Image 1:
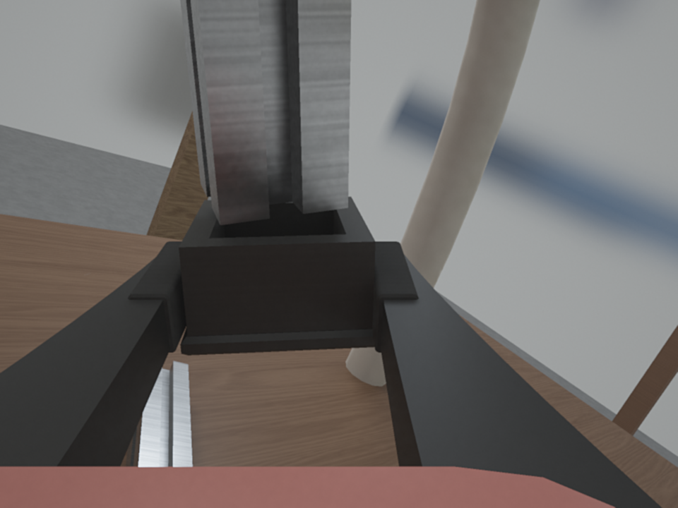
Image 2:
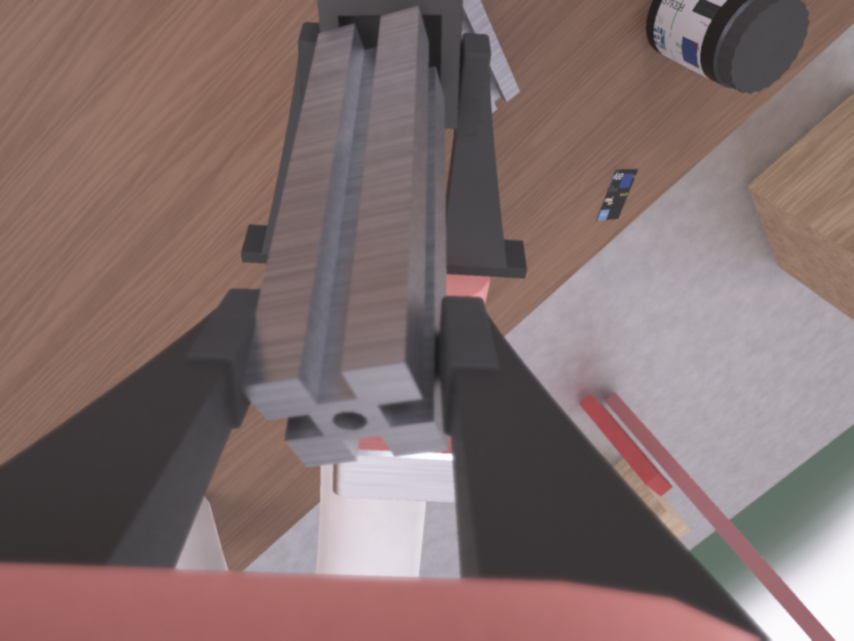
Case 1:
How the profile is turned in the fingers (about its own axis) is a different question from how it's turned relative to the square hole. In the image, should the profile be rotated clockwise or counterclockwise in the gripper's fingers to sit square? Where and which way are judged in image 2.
clockwise
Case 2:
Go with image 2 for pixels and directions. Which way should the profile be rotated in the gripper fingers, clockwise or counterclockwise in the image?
Clockwise
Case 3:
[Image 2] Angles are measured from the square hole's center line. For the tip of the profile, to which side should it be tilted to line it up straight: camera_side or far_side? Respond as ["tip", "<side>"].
["tip", "far_side"]
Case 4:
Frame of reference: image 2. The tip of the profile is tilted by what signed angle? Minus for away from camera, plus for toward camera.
+7°
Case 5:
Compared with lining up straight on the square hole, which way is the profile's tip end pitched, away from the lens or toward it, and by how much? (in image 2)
Toward the lens, 7°
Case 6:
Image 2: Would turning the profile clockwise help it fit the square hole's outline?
Yes.
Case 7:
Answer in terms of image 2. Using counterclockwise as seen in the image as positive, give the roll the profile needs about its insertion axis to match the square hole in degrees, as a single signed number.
-15
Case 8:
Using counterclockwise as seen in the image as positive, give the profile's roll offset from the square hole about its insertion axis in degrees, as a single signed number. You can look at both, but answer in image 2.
15
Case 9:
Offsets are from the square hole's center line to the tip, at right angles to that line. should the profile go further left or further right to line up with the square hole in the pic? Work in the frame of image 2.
further right
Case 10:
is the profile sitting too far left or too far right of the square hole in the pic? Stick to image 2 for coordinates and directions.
too far left
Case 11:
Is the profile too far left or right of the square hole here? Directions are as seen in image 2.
left
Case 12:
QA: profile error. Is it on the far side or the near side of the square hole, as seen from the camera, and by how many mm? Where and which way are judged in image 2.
Near side, 1.8 mm
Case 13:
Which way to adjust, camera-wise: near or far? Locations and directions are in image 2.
Far.
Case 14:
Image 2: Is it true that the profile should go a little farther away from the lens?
Yes
